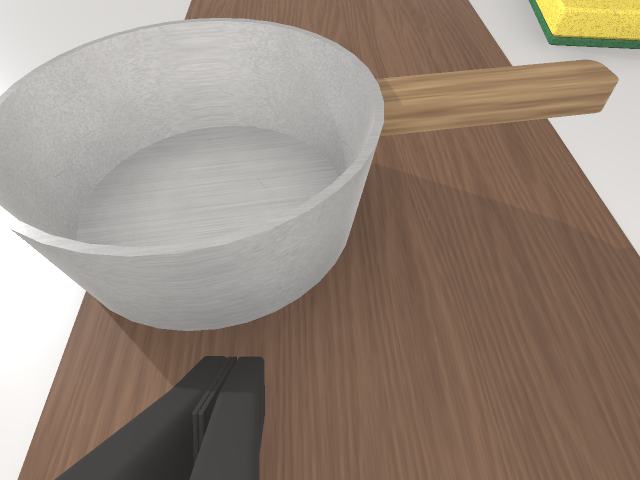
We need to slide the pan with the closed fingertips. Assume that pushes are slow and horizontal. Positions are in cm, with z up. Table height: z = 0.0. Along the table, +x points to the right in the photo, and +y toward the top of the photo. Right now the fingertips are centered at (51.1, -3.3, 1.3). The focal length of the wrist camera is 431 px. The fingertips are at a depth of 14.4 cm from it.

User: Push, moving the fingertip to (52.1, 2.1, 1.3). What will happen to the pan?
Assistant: It slides, and turns counterclockwise by about 10° (seen from above).
